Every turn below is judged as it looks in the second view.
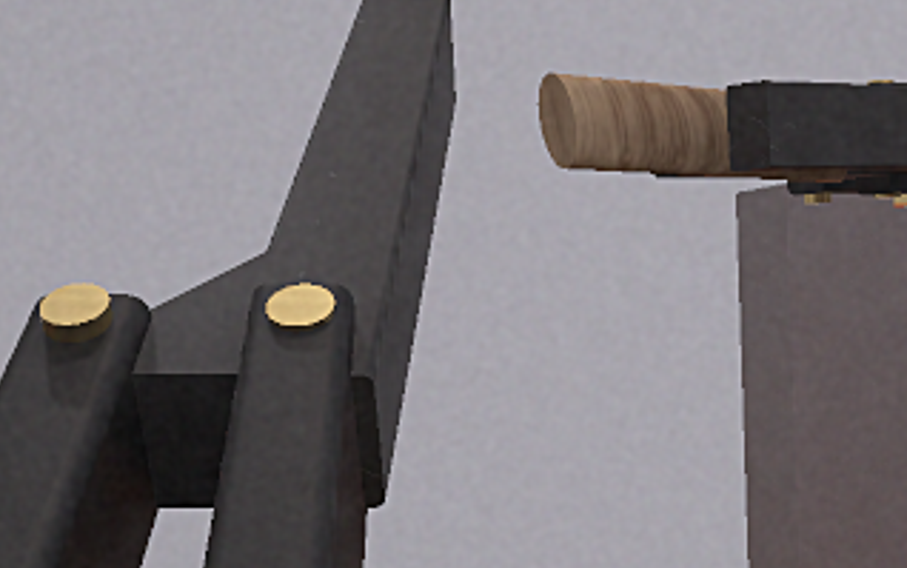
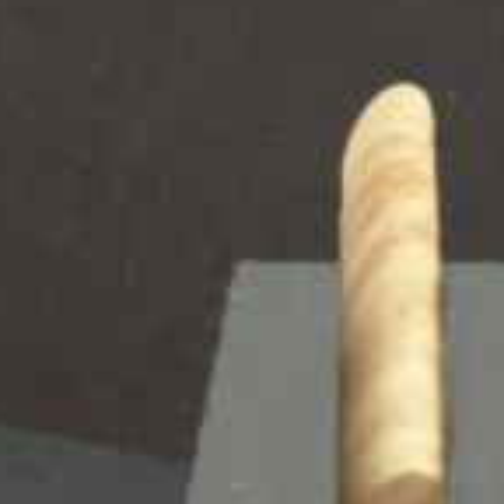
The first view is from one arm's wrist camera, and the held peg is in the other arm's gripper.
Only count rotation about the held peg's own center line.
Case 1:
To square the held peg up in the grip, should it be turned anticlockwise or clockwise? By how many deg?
17° anticlockwise

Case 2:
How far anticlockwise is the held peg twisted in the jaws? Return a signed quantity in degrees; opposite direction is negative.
-17
